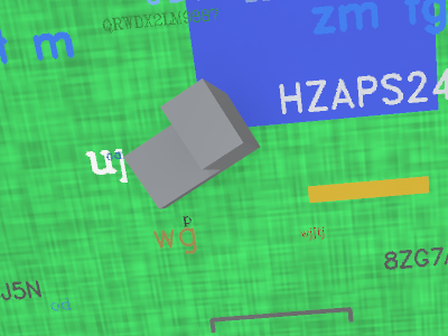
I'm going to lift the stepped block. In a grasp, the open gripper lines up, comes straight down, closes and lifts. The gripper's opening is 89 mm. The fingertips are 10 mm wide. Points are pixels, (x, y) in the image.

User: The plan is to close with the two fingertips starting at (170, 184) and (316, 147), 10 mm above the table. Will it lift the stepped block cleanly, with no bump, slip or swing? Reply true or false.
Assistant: false
